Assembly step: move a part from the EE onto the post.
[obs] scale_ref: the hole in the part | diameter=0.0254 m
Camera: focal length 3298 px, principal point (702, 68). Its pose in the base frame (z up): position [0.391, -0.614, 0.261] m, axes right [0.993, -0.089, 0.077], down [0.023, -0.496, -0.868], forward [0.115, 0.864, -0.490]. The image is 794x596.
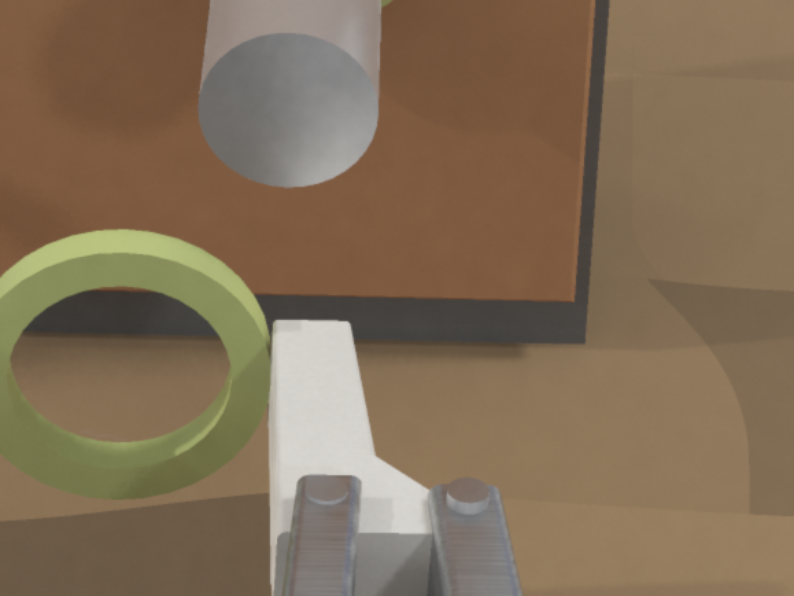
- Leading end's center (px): (121, 353)
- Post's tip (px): (288, 111)
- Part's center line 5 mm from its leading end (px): (119, 378)
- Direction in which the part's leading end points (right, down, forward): [-0.12, -0.50, 0.86]
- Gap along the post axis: 3.1 mm
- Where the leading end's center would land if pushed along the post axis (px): (123, 338)
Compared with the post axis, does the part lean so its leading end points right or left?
Left
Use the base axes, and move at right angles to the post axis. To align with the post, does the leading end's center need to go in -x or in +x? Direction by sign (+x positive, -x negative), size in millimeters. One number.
18.7
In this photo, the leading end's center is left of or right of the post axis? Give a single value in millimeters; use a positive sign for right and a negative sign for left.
-15.9
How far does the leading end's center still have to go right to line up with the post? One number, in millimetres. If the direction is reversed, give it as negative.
15.9
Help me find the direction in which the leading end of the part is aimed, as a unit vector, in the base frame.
[-0.03, 1.00, 0.00]
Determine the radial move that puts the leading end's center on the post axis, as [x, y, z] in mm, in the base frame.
[18.7, -0.3, 31.4]
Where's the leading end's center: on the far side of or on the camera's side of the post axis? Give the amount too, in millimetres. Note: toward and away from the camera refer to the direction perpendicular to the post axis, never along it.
Far side, 32.9 mm
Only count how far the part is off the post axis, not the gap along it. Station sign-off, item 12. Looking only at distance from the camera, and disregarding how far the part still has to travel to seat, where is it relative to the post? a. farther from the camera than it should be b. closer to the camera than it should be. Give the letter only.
a
